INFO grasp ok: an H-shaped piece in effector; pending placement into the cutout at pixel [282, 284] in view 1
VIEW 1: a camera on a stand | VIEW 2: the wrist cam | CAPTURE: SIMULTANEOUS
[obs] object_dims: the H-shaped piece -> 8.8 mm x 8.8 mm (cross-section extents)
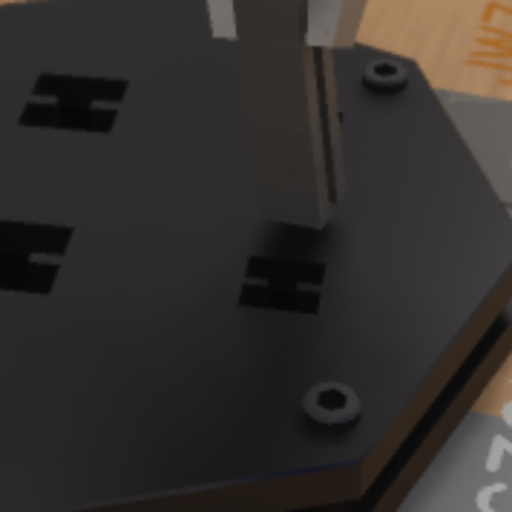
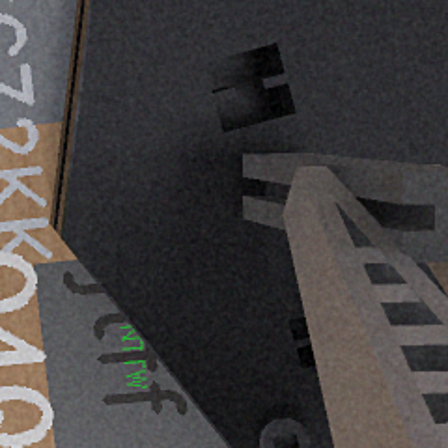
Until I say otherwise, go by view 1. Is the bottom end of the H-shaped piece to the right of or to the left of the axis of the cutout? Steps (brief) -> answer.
Leading end at (302, 203), cutout at (282, 284)
Gap along the axis ≈ 2.7 mm
Pushed straight in, it lands at (302, 219)
Its miss has a component of 20.5 px right
Scale that way ≈ 7.75 px/mm
Offset = 20.5 / 7.75 = 2.6 mm
Answer: Right

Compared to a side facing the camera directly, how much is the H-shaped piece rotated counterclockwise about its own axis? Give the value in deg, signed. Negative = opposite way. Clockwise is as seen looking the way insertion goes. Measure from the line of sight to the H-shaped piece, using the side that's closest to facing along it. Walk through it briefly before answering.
Across its leading end, its midline runs from (272, 198) to (333, 209)
Square to the camera, that would run from (269, 207) to (336, 200)
So it's rolled about 26° clockwise
Answer: -26

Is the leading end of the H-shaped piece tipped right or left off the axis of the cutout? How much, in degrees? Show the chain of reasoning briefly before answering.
Leading end at (302, 203)
30 mm back along its center line: (280, 9)
If it were straight, that would be at (303, 9)
The difference has a component of 22.2 px left
At about 8.05 px/mm, that's 22.2 / 8.05 = 2.8 mm
Its back end leans asin(2.8 / 30) = 5° that way, so its leading end points right
Answer: 5° right

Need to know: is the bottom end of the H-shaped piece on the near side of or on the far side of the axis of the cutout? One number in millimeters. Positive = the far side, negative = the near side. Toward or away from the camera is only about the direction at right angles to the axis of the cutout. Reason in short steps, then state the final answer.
View 1: leading end at (302, 203), cutout at (282, 284)
View 2: leading end at (275, 185), cutout at (249, 88)
Let g be the gap along the axis, d the offset away from view 1's camera, and s the offset to the right in view 1
s ≈ 2.6 mm
In view 1 it looks 10.5 mm out along the axis: 0.77 g + 0.64 d = 10.5
In view 2 it looks 13.0 mm across the axis (down is positive): 0.9 d + 0.44 s = 13.0
Solving: g = 2.7 mm, d = 13.2 mm
Answer: 13.2

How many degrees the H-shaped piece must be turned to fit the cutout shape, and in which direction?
15° counterclockwise

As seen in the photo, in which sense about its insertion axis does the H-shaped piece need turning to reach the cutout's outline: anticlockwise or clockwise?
anticlockwise
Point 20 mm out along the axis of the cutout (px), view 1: (281, 155)
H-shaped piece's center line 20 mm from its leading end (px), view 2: (340, 197)
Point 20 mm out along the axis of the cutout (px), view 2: (294, 89)
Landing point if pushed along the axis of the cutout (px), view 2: (270, 184)

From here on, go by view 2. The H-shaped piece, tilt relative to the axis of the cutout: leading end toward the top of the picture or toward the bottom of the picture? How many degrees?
2° down

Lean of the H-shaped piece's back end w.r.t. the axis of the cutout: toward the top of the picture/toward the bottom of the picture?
Up
